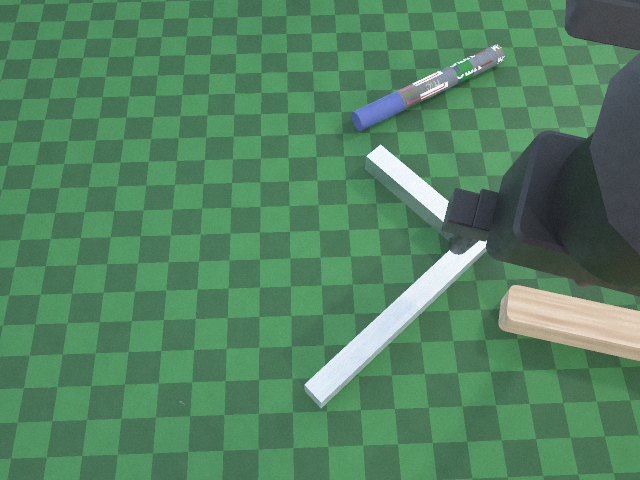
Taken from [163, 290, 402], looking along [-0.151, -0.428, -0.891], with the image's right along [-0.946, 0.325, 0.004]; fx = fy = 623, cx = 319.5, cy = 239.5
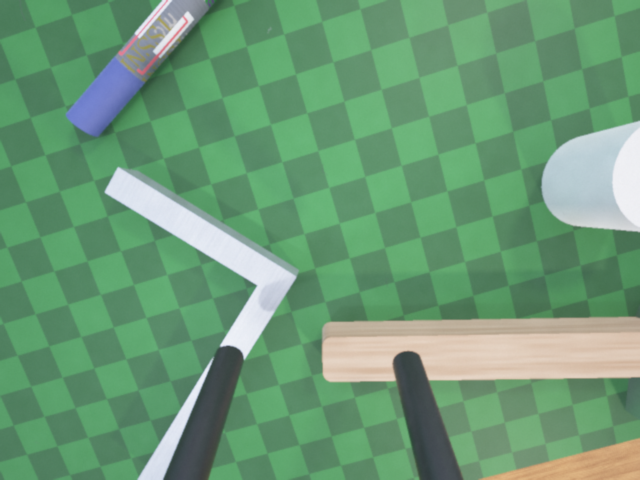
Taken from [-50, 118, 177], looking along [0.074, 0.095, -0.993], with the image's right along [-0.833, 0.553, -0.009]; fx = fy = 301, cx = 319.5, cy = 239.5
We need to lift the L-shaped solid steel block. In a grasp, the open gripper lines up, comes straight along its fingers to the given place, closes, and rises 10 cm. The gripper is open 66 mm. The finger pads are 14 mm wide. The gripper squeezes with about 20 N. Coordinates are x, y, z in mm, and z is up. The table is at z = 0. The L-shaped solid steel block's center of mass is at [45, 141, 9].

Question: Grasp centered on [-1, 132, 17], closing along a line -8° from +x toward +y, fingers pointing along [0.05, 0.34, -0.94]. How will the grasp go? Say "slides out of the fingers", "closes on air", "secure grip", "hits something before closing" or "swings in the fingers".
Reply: slides out of the fingers
